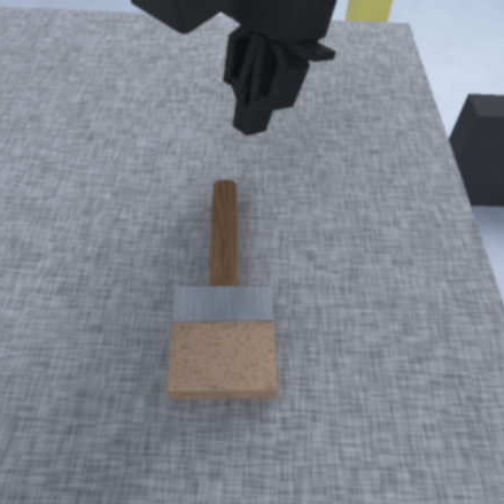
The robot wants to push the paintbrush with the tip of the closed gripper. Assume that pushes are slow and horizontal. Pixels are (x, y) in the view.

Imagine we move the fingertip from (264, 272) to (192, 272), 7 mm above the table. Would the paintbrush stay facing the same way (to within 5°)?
No.

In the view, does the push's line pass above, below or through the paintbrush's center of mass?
Above it

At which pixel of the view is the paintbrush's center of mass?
(223, 300)
